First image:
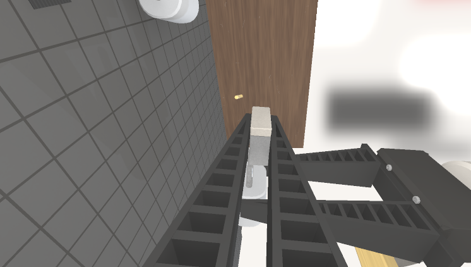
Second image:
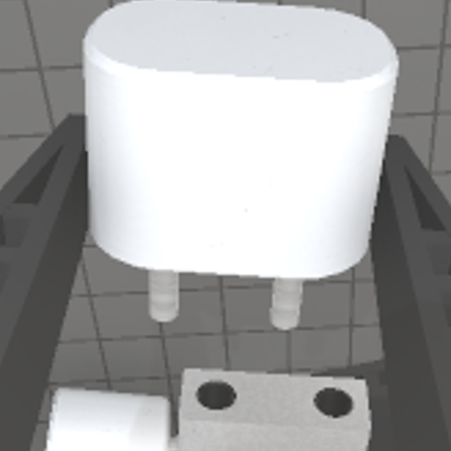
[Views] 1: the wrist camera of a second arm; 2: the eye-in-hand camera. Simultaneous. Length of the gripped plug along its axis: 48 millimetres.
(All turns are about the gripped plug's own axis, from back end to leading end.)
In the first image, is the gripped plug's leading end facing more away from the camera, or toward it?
Toward
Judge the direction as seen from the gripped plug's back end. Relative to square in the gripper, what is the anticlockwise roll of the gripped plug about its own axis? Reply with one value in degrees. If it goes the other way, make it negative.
0
